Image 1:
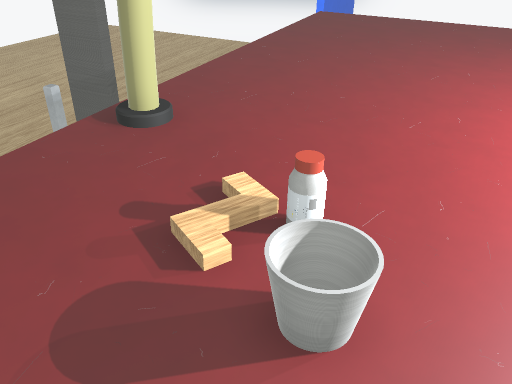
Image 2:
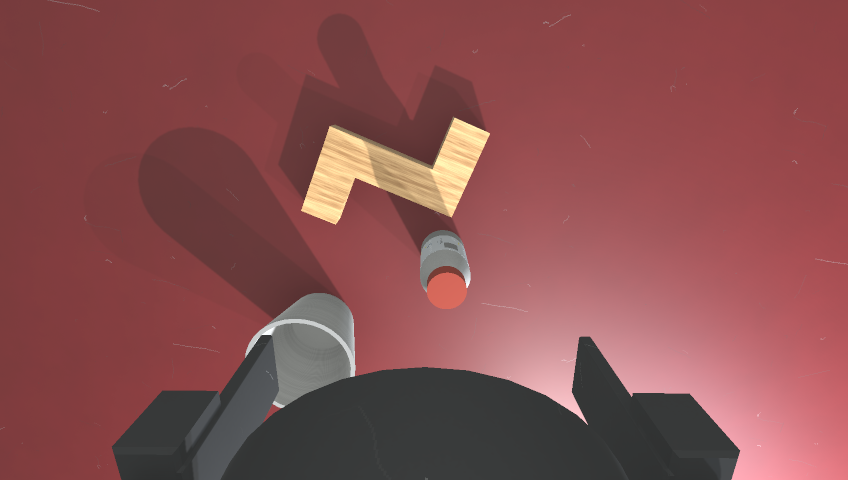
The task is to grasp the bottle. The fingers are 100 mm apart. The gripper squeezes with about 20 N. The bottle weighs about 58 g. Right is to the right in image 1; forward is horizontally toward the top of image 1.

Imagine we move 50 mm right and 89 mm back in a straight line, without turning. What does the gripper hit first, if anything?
Nothing
